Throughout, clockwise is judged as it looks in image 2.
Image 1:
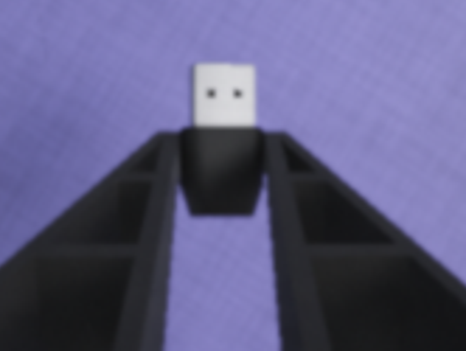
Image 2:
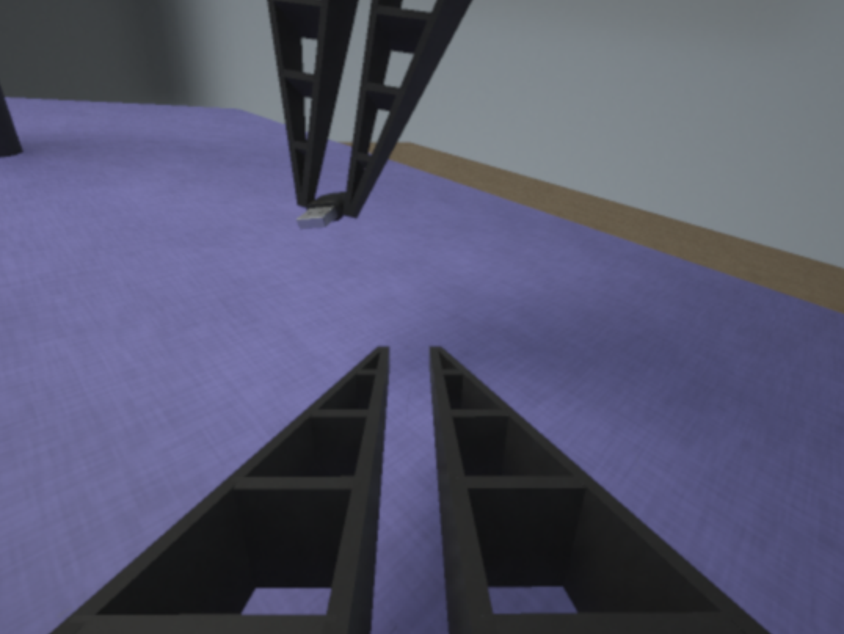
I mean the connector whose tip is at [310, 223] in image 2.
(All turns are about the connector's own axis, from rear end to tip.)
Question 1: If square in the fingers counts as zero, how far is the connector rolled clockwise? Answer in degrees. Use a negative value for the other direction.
-16
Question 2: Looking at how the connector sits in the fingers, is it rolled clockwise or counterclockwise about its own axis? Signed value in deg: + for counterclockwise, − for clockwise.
16
